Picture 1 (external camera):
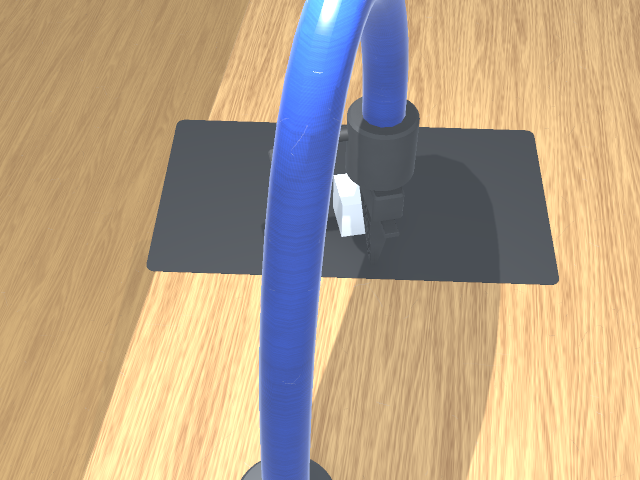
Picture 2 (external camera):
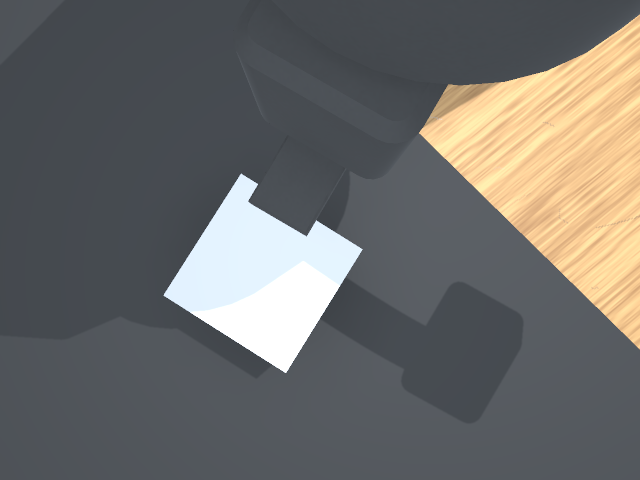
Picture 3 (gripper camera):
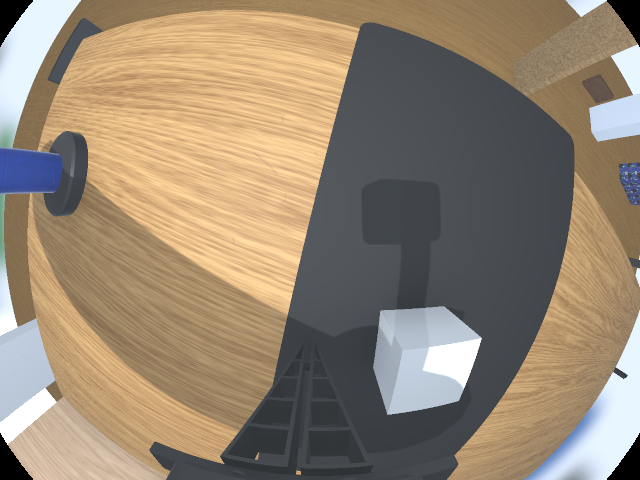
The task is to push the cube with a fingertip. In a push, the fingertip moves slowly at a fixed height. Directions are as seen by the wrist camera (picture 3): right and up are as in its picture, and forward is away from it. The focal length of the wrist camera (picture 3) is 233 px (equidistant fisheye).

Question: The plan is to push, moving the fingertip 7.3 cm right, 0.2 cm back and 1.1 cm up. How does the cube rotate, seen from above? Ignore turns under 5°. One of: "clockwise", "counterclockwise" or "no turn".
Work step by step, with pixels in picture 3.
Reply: The push goes from (309, 346) to (415, 327).
In picture 3, it goes mostly right.
The center of mass is at (420, 357). Projected to the push's height, it's at (411, 342).
The push's line passes above the center of mass.
Pushing right, above the center of mass, turns it clockwise.
Answer: clockwise

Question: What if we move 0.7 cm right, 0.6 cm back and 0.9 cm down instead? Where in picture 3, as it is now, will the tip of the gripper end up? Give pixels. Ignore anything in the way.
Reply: (320, 361)

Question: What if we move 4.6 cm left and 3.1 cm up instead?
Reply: (241, 301)

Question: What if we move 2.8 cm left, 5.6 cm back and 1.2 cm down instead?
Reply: (249, 409)
